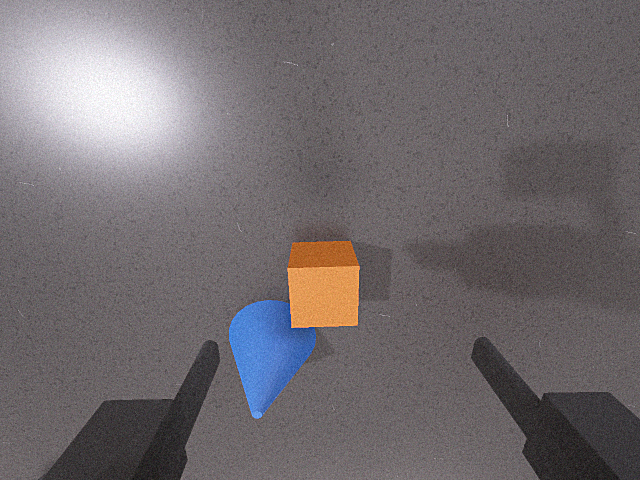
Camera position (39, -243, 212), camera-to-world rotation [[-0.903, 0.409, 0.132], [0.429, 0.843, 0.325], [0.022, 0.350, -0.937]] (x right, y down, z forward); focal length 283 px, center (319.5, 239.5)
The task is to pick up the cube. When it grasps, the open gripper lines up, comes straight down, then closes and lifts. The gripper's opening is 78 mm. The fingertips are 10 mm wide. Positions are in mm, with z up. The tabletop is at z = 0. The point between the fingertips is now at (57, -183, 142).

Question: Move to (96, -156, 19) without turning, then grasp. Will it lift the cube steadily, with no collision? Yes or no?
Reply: No

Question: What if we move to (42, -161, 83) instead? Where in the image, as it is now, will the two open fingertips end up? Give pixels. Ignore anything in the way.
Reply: (302, 289) and (450, 288)

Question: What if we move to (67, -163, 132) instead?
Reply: (234, 378) and (445, 374)
